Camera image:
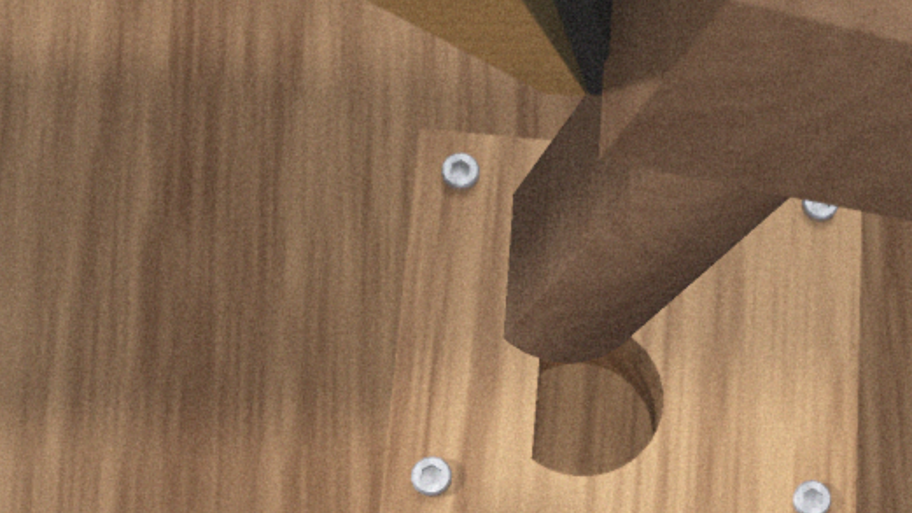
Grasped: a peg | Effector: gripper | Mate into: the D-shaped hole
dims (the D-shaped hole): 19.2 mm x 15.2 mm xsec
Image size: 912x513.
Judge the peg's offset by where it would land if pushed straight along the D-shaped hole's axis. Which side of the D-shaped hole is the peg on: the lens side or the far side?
the far side
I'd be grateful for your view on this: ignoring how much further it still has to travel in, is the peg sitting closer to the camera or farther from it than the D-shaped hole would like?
farther
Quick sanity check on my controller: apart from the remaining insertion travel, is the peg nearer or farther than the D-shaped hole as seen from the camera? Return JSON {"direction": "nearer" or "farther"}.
{"direction": "farther"}
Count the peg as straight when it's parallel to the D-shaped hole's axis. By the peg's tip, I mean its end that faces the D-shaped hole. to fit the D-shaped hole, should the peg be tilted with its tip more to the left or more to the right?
right
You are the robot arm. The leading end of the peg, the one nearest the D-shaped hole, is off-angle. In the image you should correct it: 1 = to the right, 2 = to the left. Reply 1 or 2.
1
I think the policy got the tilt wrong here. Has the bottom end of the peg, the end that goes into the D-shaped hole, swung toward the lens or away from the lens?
toward
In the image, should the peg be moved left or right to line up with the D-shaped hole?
Right
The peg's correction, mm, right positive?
3.7 mm
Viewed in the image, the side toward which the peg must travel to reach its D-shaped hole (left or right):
Right
